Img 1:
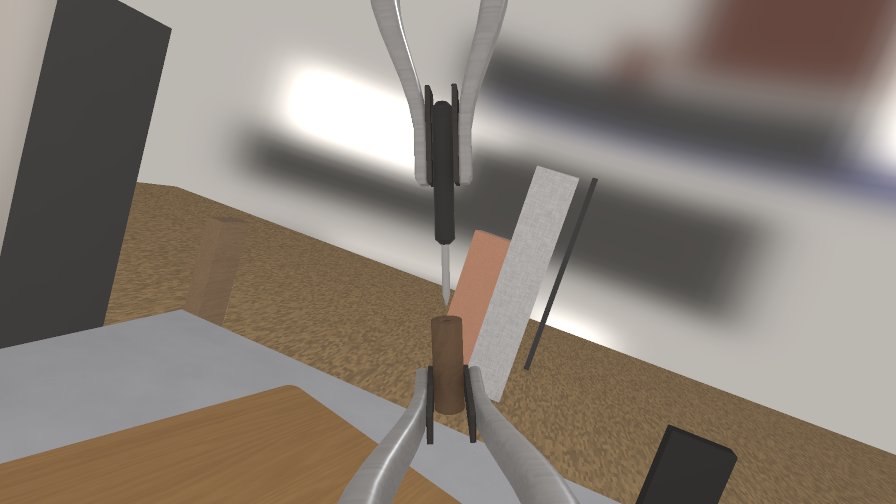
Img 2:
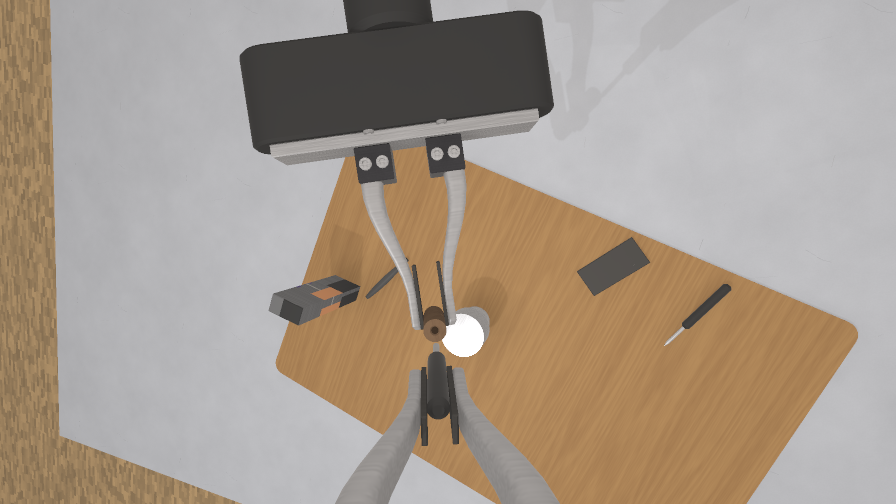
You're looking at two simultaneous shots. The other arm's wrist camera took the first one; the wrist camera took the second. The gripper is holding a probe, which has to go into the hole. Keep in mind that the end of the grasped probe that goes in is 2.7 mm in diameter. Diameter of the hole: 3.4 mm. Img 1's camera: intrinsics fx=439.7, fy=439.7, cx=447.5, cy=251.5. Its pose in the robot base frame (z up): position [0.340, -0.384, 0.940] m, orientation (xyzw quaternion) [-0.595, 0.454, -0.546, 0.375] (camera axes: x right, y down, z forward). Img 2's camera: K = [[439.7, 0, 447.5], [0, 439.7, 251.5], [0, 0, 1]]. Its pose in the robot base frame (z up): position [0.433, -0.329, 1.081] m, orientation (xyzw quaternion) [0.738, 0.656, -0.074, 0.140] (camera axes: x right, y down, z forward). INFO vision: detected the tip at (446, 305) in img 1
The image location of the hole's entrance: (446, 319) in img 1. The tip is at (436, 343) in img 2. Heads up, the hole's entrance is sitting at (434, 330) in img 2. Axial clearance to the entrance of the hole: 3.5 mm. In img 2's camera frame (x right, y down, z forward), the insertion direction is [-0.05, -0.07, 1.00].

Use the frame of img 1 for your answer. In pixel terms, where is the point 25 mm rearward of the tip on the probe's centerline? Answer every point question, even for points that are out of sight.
(444, 232)
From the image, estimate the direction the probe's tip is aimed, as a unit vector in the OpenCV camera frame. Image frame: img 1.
[0.02, 0.99, 0.12]
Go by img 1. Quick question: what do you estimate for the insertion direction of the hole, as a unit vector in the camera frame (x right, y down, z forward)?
[0.04, 0.99, 0.13]
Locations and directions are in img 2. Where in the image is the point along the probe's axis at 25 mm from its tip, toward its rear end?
(436, 362)
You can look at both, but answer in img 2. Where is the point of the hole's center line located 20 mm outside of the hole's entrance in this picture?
(435, 343)
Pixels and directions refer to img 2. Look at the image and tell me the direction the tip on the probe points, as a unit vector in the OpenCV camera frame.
[-0.04, -0.08, 1.00]
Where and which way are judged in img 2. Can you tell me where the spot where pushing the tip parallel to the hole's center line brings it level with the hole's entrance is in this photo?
(435, 341)
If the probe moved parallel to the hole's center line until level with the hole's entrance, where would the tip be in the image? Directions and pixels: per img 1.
(446, 315)
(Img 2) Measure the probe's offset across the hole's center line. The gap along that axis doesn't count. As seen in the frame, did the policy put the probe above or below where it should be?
Below
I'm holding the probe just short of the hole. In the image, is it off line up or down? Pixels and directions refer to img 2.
down
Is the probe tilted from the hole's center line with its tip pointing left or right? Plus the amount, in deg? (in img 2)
1° right
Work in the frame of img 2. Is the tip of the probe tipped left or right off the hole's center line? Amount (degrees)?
1° right
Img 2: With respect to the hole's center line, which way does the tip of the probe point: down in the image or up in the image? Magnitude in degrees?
1° up
